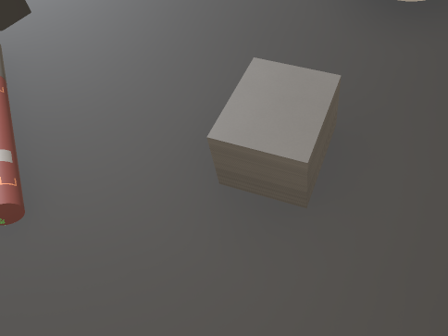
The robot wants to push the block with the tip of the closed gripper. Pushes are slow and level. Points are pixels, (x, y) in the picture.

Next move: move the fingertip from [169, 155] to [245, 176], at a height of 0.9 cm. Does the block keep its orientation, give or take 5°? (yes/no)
no
